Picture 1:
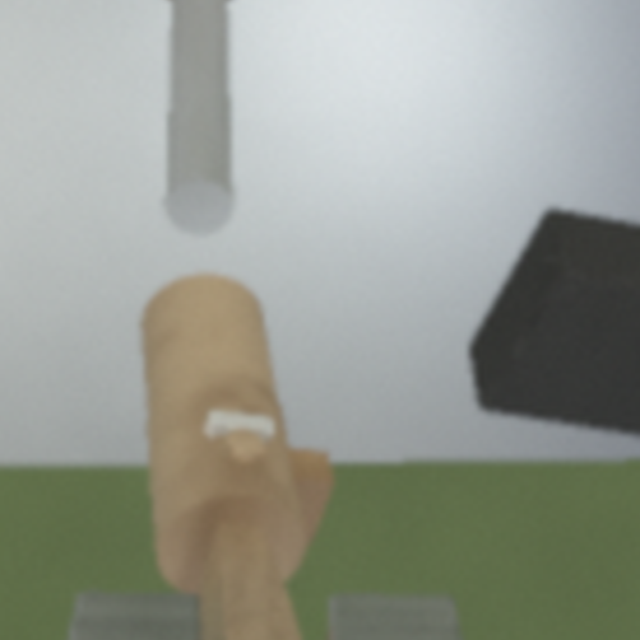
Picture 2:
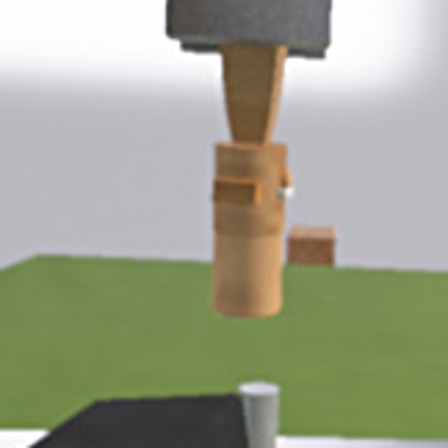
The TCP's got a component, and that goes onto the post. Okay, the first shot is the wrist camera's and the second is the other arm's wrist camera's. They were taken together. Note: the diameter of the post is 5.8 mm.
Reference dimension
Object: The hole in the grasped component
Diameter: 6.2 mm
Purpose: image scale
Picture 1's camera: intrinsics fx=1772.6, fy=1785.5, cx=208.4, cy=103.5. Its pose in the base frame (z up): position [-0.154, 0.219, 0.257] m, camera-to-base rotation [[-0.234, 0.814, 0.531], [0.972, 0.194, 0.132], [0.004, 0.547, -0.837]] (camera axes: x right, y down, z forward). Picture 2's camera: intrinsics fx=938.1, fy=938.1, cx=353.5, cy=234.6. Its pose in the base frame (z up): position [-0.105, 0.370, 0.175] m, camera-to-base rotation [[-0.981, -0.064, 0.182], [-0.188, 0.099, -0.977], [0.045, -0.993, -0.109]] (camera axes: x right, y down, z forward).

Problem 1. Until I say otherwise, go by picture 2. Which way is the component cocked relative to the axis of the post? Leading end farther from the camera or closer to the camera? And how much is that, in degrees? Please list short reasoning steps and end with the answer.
If it were straight, the component would be seen about 79° from end-on
It's seen about 74° from end-on
Its tail end leans 79 - 74 = 5° closer to the camera, so its leading end points farther from the camera
=> Farther, 5°
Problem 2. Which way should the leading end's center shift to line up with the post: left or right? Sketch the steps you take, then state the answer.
Leading end at (246, 309), post at (259, 388)
Gap along the axis ≈ 11.8 mm
Pushed straight on, it lands at (243, 388)
Its miss has a component of 15.7 px left
Scale that way ≈ 6.83 px/mm
Offset = 15.7 / 6.83 = 2.3 mm
=> Right
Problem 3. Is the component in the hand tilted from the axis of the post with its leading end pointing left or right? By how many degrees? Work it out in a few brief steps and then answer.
Leading end at (246, 309)
30 mm back along its center line: (252, 102)
If it were straight, that would be at (252, 102)
The difference has a component of 0.4 px left
At about 7.14 px/mm, that's 0.4 / 7.14 = 0.1 mm
Its tail end leans asin(0.1 / 30) = 0° that way
=> 0°
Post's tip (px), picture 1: (199, 208)
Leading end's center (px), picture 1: (201, 320)
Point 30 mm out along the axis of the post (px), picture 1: (199, 464)
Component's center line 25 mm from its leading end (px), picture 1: (232, 559)
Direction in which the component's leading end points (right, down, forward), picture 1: [-0.09, -0.54, 0.83]
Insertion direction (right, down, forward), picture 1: [0.00, -0.55, 0.84]
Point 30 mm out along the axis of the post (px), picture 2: (266, 185)
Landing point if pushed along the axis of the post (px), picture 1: (201, 230)
